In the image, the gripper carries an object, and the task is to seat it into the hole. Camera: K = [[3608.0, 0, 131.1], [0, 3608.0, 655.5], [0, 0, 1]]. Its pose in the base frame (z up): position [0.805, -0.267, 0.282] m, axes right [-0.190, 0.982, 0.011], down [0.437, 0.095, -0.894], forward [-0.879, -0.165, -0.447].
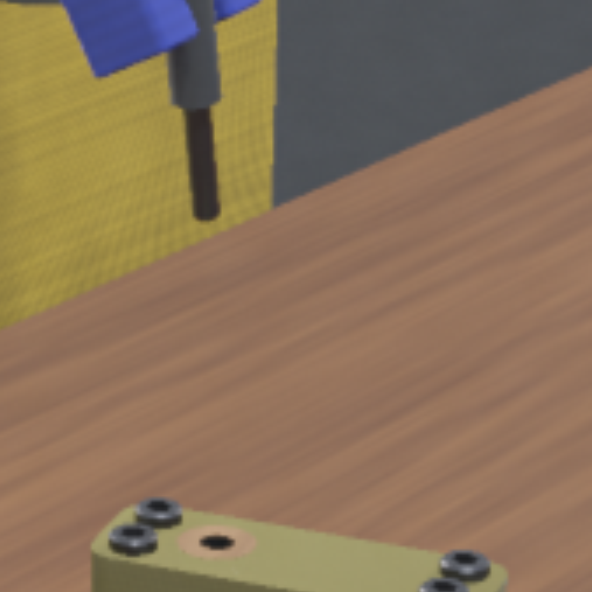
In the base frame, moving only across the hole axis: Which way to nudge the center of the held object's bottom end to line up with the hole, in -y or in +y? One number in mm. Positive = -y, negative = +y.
-9.0

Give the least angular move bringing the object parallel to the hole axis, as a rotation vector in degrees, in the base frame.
[-5, -8, 0]

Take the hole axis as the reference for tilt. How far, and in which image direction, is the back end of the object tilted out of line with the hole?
6° to the left

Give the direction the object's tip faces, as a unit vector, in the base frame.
[-0.13, 0.08, -0.99]

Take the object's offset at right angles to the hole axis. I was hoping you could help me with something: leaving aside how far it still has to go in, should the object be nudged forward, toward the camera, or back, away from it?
forward

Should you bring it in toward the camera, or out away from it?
In toward the camera

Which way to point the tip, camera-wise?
Toward the camera.

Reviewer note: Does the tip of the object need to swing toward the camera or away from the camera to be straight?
The tip needs to swing 7° toward the camera.

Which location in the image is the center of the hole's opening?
x=216, y=542

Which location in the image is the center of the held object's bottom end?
x=206, y=217

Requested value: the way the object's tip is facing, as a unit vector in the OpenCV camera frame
[0.09, 0.83, 0.55]

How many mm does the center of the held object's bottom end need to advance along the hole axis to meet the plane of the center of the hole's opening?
30.6 mm

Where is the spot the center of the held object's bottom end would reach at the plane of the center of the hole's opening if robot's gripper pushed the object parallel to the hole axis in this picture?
x=202, y=421

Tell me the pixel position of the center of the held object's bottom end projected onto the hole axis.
x=222, y=326
